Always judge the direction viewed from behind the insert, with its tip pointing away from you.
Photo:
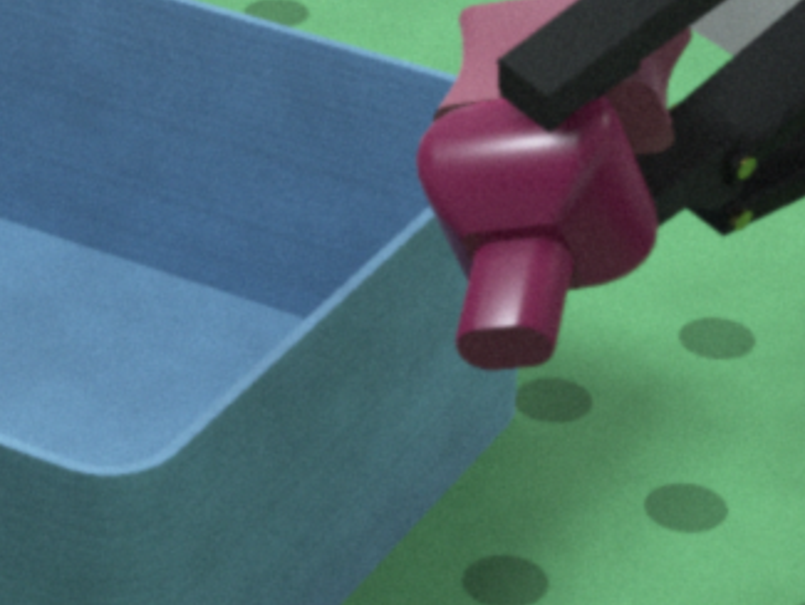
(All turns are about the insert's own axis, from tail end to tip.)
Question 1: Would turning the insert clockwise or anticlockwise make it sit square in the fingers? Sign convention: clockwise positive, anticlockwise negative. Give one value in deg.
-18
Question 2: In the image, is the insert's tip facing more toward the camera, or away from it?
toward
